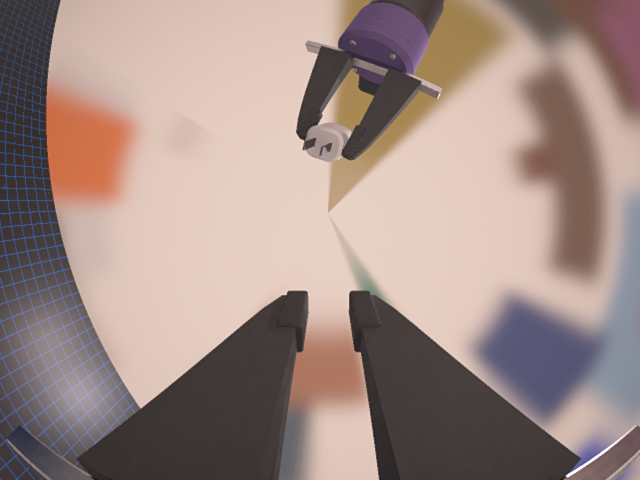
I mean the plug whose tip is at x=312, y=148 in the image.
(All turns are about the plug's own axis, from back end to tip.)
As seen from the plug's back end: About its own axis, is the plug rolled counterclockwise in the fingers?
no
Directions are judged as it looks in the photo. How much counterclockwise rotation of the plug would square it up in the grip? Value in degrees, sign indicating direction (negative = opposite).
-5
